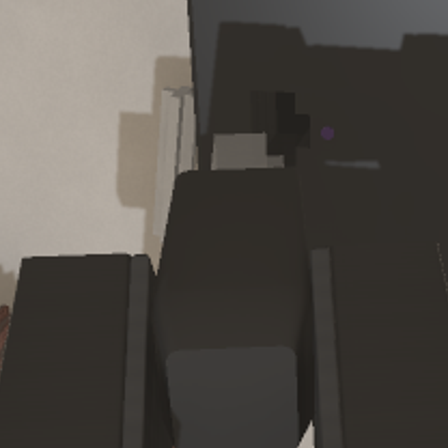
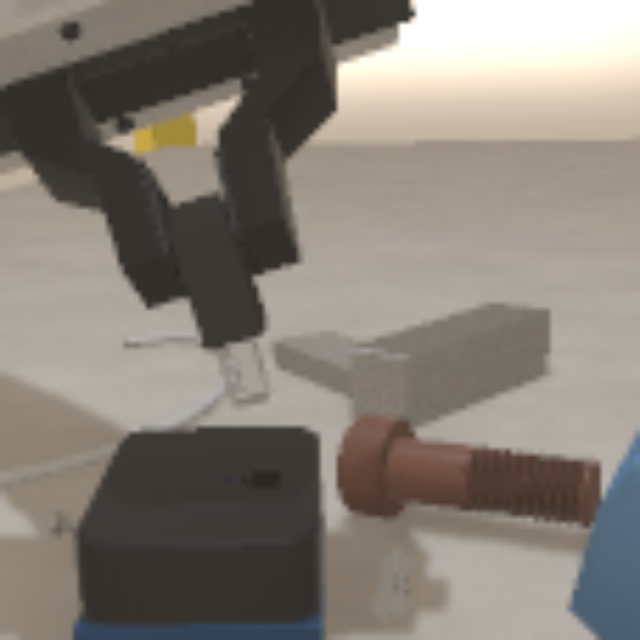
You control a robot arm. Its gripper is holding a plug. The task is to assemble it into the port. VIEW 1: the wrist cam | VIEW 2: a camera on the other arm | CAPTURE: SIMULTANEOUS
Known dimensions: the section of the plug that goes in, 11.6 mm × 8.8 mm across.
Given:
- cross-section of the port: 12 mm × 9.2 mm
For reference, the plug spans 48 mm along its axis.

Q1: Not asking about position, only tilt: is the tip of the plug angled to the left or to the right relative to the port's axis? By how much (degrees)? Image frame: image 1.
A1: Left, 16°
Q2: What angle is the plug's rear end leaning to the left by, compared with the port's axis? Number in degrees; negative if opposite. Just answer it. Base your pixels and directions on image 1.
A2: -16
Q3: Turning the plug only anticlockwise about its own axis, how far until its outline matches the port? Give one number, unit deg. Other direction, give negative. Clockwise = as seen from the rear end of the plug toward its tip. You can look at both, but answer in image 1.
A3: 0
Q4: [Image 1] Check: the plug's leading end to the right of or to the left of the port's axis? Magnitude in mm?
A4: Right, 1.1 mm
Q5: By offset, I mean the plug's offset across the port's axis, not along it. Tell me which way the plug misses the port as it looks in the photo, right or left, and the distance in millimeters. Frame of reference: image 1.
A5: Right, 1.1 millimeters
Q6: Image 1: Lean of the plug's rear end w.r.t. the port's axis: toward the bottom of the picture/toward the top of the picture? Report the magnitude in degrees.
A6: Down, 3°
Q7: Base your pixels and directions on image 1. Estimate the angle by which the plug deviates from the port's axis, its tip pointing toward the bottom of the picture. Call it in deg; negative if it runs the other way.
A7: -3
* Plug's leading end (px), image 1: [242, 173]
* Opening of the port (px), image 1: [273, 129]
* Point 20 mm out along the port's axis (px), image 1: [235, 177]
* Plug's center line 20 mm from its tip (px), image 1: [239, 247]
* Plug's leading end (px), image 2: [257, 398]
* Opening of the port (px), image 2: [264, 479]
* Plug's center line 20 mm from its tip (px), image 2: [230, 317]
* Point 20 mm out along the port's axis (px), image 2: [262, 399]
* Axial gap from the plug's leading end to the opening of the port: 20.4 mm
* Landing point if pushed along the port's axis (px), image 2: [260, 481]
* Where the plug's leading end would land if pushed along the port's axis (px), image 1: [280, 124]
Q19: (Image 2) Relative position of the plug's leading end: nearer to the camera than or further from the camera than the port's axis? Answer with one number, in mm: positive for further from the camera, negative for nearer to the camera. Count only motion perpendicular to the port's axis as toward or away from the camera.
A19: -0.8
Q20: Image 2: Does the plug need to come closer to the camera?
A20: No.
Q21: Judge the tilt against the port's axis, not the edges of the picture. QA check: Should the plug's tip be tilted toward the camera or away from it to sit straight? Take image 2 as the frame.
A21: The tip should be tilted 4° away from the camera.
